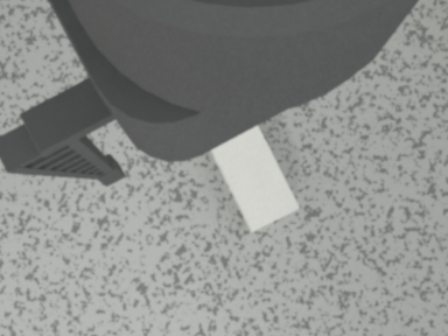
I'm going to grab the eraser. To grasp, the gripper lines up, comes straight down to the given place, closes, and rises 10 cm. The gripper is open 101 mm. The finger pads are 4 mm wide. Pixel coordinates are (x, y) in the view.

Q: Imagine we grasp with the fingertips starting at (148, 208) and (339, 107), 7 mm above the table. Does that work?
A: Yes.
